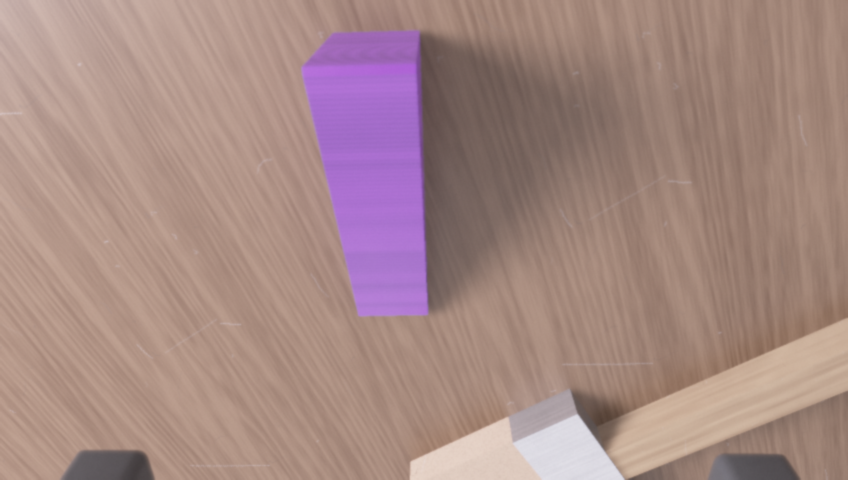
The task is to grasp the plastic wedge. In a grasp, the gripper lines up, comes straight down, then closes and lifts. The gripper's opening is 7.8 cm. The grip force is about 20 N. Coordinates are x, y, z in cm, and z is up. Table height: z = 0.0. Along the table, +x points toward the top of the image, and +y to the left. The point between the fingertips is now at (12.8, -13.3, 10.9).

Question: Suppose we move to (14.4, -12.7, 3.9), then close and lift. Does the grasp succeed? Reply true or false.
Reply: false

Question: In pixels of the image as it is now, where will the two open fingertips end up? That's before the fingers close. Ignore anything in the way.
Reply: (240, 184) and (573, 184)

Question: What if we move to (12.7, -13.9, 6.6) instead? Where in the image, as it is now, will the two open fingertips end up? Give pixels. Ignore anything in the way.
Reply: (270, 311) and (648, 313)

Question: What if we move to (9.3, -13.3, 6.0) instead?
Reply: (269, 411) and (589, 412)

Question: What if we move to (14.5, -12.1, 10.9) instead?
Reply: (36, 386) and (641, 389)
